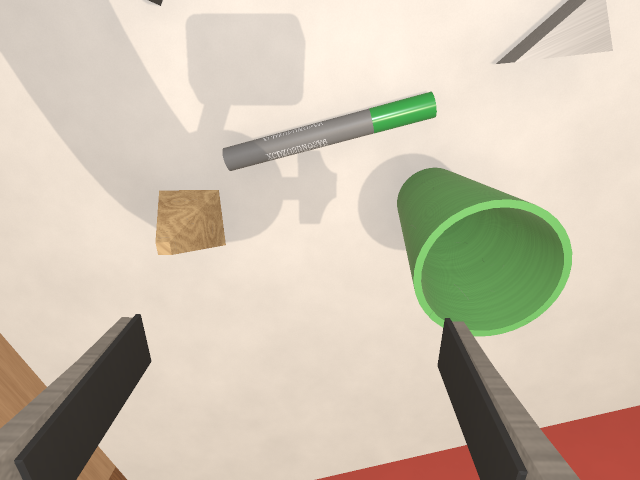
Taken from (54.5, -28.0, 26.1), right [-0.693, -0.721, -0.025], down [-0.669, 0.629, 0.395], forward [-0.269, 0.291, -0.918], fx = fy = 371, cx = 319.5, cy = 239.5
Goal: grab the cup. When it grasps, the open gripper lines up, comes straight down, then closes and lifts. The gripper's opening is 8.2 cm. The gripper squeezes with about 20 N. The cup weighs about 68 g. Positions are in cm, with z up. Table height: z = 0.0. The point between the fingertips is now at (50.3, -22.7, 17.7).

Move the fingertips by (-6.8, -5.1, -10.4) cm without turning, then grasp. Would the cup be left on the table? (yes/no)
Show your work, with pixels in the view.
Open fingertips: (389, 239) and (540, 240)
Their height above the table: 7.3 cm
Way in: clear.
The fingers overlap it by 3.7 cm from their tips.
Width at the pads: 6.9 cm
Once gripped, the pads press on it head-on.
Weight: about 68 g
Center of mass: (453, 228), 0.1 cm horizontally from the middle of where it's gripped
The pads can hold that.
Answer: no

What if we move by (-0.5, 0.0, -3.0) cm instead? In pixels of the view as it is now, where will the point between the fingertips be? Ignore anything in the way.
(309, 293)

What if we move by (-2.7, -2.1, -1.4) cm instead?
(404, 325)

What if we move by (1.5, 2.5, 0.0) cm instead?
(194, 357)

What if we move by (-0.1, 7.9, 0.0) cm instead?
(132, 468)
